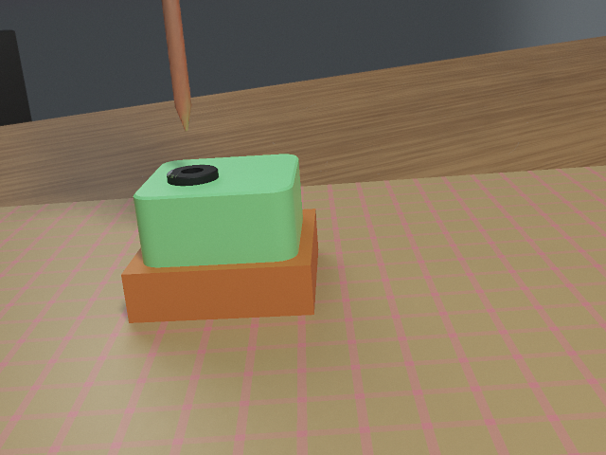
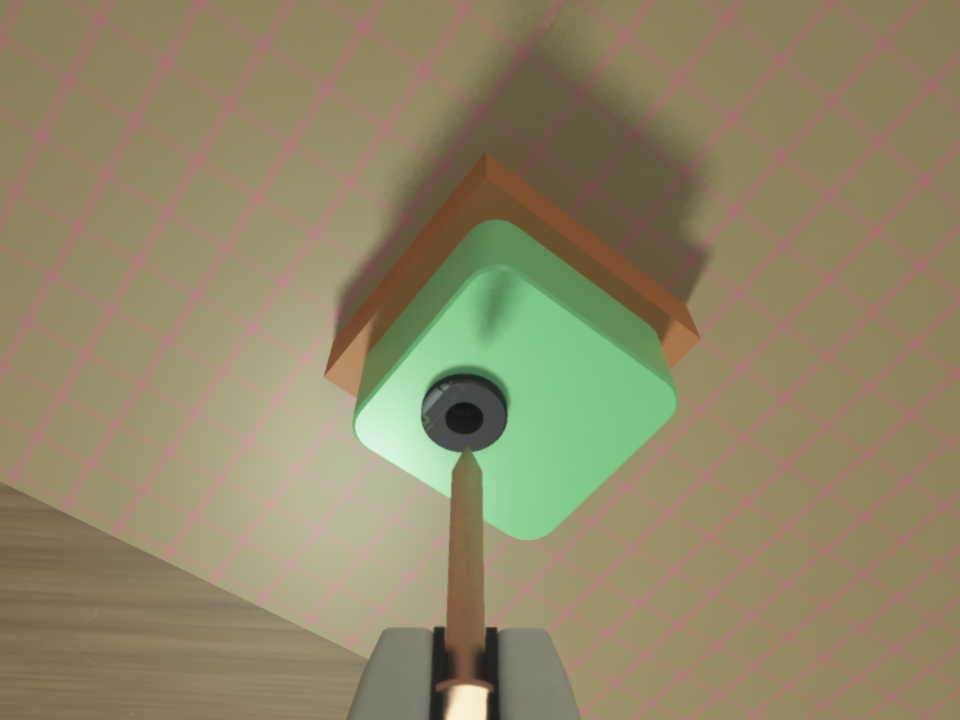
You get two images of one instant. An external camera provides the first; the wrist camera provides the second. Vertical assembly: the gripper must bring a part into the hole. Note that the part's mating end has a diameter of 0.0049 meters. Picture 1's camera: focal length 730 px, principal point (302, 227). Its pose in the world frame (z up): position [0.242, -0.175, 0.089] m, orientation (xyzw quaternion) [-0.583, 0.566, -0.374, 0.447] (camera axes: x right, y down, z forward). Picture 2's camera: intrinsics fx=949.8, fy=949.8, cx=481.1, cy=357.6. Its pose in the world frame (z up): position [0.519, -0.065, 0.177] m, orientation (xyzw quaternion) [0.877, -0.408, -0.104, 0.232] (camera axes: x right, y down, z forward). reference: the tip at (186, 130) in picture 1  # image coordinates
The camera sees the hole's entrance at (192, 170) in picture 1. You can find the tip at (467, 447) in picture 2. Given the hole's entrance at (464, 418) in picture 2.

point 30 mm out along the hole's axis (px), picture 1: (179, 67)
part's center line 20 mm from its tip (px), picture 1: (177, 61)
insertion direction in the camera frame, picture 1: [0.07, 0.95, 0.32]
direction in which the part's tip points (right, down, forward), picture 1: [0.07, 0.95, 0.32]
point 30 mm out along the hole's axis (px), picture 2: (462, 530)
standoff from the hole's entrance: 11.6 mm
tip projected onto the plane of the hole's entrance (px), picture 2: (467, 409)
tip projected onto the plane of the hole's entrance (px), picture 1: (191, 169)
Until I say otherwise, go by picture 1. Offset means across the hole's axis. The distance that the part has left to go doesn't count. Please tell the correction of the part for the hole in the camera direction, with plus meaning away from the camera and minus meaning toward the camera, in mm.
-2.0 mm
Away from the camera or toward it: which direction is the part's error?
Away from the camera.
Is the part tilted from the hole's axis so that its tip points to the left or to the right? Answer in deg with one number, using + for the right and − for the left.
0
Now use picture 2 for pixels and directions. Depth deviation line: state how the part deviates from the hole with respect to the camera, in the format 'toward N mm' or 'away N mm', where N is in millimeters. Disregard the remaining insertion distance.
toward 1.9 mm
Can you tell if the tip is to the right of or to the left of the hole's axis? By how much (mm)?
0.6 mm right
